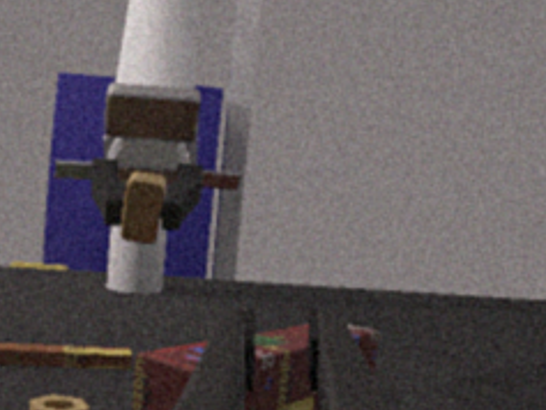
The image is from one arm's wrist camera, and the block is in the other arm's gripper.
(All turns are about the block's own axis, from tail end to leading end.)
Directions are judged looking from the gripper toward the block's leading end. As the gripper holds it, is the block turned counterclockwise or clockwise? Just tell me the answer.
Counterclockwise
